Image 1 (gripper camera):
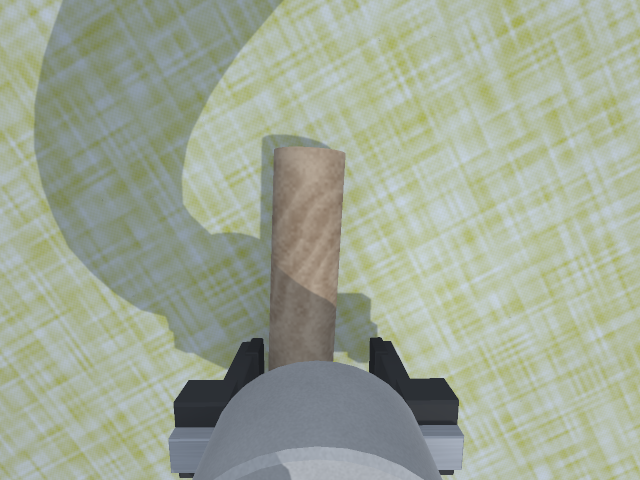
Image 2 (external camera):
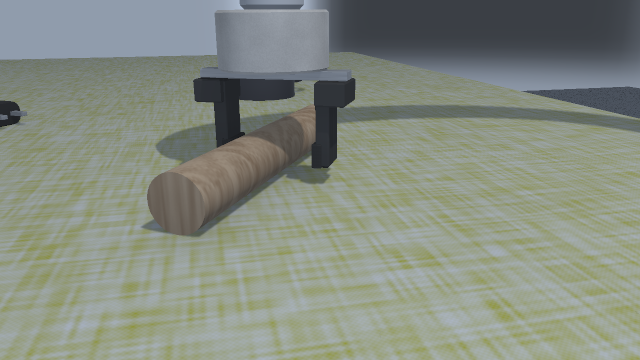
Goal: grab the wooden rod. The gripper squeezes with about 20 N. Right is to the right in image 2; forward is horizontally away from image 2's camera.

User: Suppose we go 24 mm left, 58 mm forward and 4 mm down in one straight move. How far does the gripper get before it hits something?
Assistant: About 31 mm
